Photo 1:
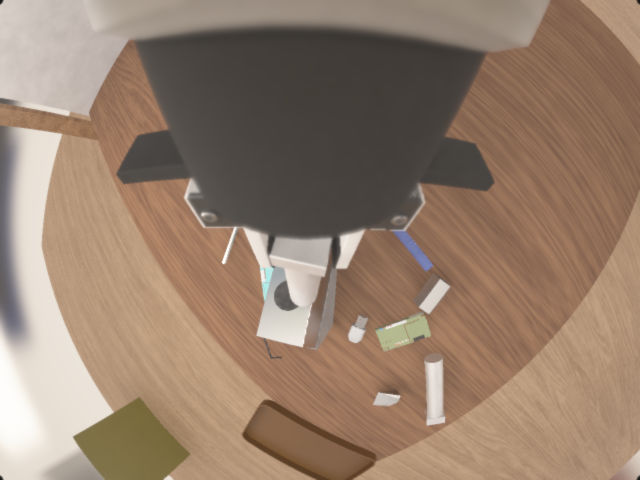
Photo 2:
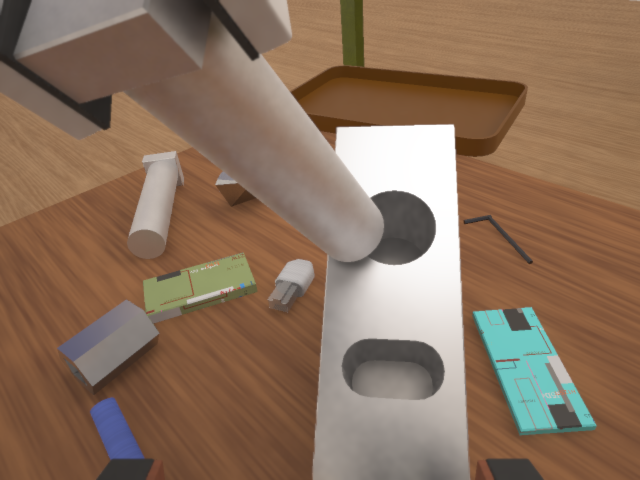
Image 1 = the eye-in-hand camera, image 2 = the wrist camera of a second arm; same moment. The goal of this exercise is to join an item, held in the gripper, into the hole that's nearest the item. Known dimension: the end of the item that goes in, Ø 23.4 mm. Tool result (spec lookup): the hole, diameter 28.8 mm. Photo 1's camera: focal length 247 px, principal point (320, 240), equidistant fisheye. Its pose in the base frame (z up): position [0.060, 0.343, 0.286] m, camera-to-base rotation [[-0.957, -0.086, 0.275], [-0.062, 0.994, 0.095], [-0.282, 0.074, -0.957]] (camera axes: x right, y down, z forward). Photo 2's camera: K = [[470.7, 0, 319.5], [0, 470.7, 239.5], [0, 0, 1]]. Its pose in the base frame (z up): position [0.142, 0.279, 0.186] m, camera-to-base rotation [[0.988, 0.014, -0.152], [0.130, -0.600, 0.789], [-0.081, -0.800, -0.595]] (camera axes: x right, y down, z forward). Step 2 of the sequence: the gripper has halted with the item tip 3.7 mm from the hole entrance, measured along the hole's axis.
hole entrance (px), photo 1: (288, 295)
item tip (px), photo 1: (303, 293)
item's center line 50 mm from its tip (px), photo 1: (303, 276)
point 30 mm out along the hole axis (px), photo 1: (276, 286)
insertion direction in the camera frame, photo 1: [0.21, 0.43, 0.88]
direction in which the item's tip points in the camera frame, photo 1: [-0.06, 0.44, 0.90]
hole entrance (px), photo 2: (394, 226)
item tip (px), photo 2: (351, 229)
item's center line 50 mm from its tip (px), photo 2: (282, 159)
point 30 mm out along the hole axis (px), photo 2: (395, 183)
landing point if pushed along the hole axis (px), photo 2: (351, 233)
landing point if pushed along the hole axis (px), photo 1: (304, 294)
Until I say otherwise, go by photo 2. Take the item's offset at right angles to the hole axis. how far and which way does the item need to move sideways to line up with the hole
14.9 mm right
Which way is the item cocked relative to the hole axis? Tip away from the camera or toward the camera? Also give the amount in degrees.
away, 1°
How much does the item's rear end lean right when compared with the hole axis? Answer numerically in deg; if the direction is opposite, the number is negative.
-16
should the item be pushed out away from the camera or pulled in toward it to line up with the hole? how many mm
pushed out away from the camera, 1.5 mm
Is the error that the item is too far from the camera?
No
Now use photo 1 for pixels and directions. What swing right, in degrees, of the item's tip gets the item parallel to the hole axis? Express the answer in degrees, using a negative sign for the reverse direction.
16
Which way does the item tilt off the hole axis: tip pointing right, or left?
left
